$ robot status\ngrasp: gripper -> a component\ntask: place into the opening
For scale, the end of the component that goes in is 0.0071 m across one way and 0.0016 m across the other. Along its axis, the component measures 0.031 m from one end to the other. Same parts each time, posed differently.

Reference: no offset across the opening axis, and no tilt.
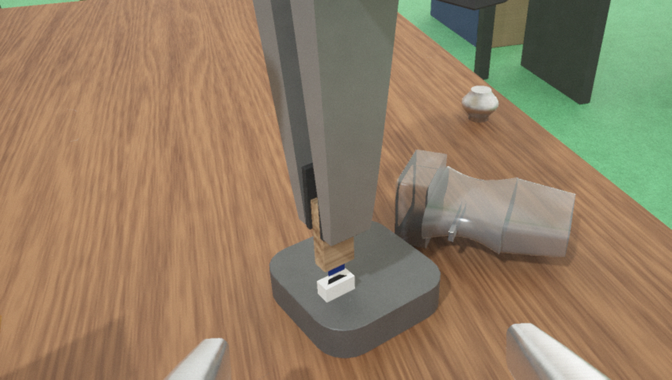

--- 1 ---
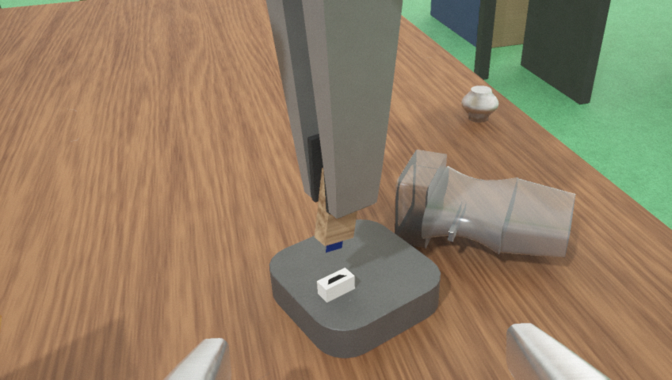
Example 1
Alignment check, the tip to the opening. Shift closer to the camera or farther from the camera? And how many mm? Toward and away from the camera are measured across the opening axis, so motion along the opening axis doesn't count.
Closer, 2.1 mm
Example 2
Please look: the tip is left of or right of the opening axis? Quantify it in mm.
Left, 0.6 mm
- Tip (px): [332, 249]
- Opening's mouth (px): [335, 278]

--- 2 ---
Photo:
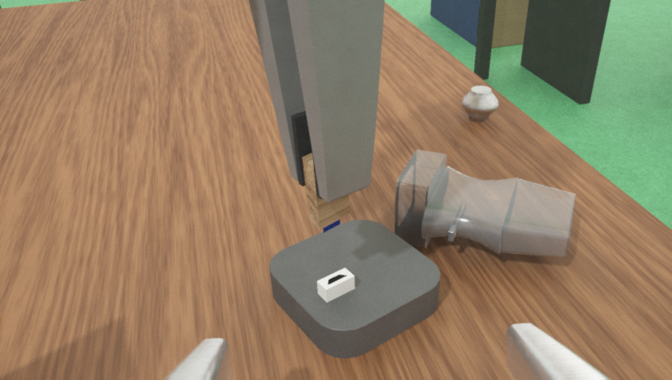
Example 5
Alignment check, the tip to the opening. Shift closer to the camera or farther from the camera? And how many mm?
Closer, 2.0 mm
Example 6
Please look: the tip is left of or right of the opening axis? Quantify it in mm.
Left, 0.8 mm
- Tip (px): [330, 227]
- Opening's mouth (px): [335, 278]

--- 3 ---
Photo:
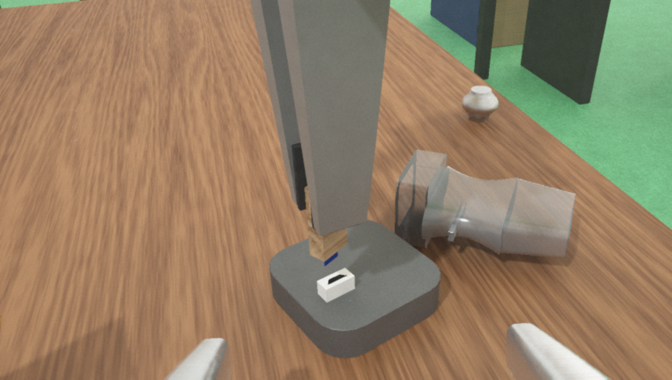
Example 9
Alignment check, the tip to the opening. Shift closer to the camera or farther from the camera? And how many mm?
Farther, 3.7 mm
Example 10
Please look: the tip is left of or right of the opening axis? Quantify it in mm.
Left, 1.8 mm
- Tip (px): [329, 260]
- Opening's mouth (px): [335, 278]

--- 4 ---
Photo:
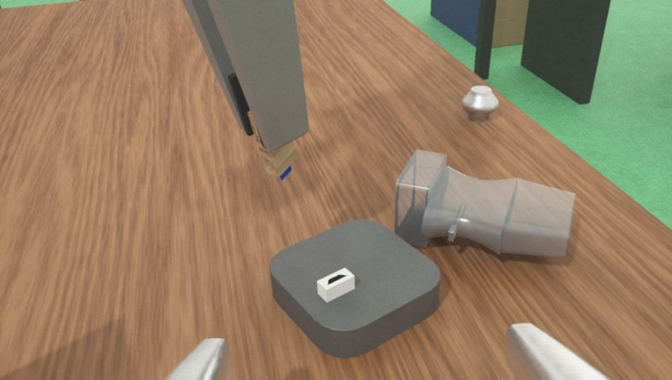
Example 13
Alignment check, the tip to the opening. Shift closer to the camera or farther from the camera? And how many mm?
Closer, 31.4 mm
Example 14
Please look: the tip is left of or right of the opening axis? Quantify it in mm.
Left, 15.5 mm
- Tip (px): [285, 175]
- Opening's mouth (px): [335, 278]

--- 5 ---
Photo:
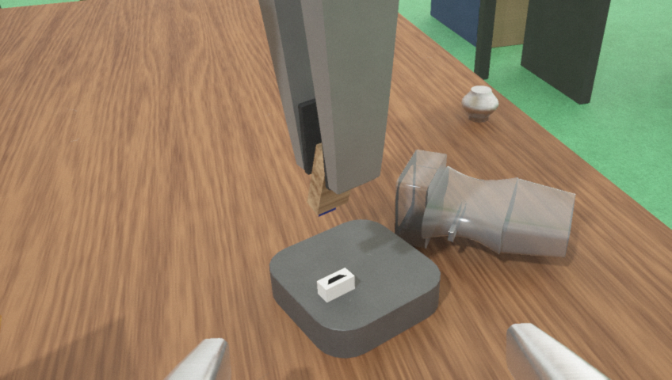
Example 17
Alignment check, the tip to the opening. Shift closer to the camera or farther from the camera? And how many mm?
Closer, 4.1 mm
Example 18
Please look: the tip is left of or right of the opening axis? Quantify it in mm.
Left, 2.2 mm
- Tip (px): [325, 211]
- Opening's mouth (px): [335, 278]

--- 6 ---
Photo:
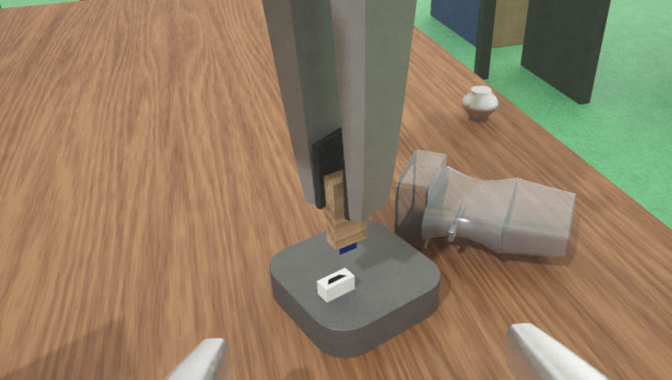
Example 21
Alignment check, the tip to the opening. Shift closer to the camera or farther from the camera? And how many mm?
Closer, 2.1 mm
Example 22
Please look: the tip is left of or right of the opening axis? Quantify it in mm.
Right, 4.4 mm
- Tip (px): [347, 250]
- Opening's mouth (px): [335, 278]

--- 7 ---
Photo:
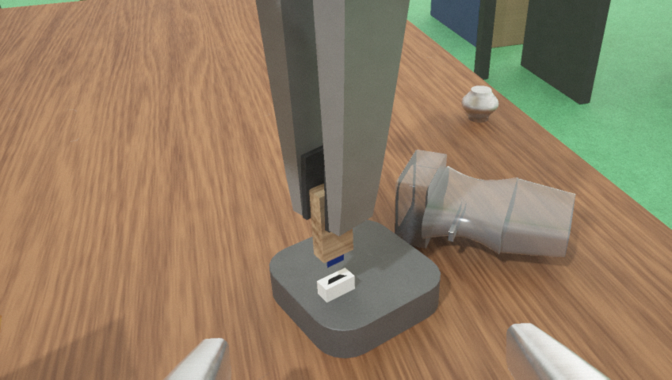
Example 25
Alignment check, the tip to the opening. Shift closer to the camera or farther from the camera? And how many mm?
Farther, 0.2 mm
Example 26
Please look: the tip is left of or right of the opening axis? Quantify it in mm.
Left, 0.2 mm
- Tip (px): [334, 263]
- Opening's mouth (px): [335, 278]
